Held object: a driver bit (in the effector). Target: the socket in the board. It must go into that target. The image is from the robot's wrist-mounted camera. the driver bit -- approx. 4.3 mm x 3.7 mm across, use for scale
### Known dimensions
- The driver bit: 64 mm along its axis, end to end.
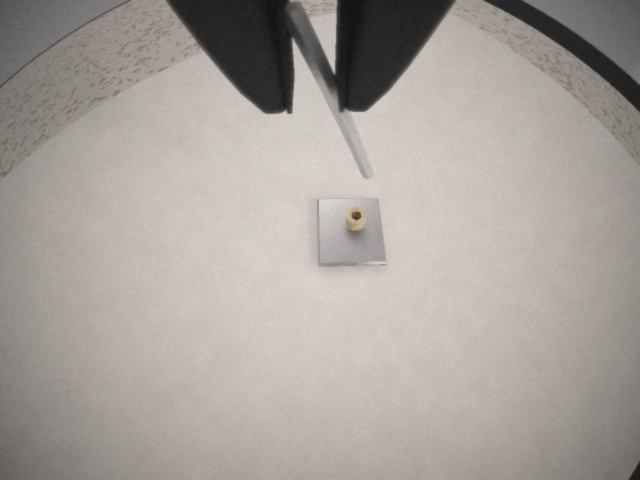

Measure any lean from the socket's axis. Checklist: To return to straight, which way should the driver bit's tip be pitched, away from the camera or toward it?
The tip should be pitched 14.6° toward the camera.

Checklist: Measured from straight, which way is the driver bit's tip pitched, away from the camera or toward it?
The tip is pitched 14.6° away from the camera.

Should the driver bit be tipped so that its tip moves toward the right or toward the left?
Its tip should move toward the left.

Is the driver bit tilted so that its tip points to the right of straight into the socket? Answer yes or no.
yes

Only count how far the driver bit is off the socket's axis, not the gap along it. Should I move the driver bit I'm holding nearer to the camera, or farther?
I should move it farther.

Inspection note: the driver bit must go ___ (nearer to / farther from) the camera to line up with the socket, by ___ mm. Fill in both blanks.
Farther from, 5.2 mm

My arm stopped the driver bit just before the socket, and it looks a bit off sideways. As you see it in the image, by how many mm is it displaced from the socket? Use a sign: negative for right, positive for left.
-1.5 mm
